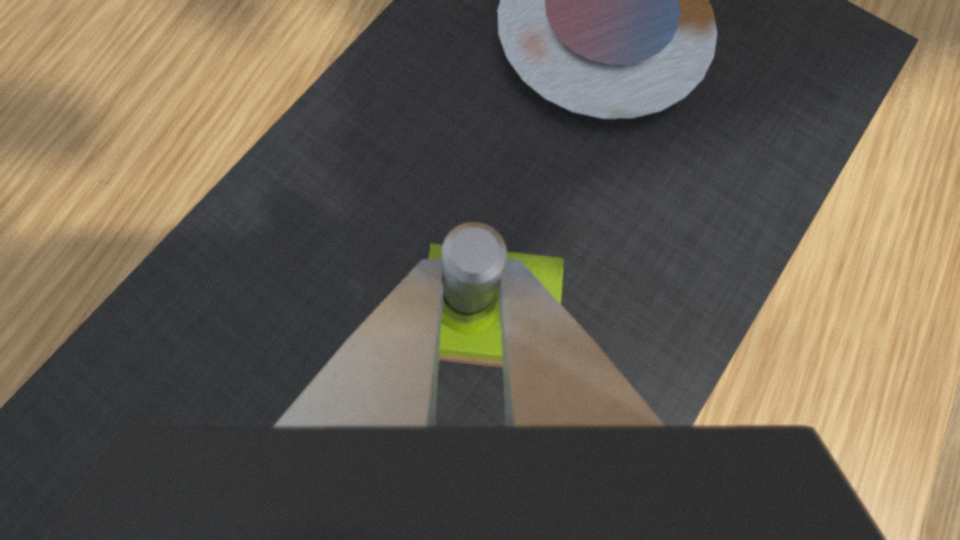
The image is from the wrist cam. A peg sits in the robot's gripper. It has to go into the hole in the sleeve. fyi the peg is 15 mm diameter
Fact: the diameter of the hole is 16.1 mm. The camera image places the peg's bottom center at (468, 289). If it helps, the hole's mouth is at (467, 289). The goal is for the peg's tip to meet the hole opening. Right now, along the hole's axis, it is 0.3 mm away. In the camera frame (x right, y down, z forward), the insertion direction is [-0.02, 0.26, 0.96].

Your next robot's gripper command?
Swing the peg's top 2° left, pivoting on its bottom. Then guide it straight in.

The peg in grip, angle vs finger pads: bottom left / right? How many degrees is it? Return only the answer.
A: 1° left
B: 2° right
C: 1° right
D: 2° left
D
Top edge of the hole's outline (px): (467, 264)
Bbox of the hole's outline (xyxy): [440, 264, 493, 315]
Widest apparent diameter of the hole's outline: 53 px
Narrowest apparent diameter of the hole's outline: 51 px
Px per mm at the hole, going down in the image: 3.2
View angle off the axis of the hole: 13°
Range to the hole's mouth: 15.2 cm
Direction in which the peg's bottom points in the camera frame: [-0.05, 0.27, 0.96]
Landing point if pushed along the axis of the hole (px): (468, 290)
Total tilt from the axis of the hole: 2°
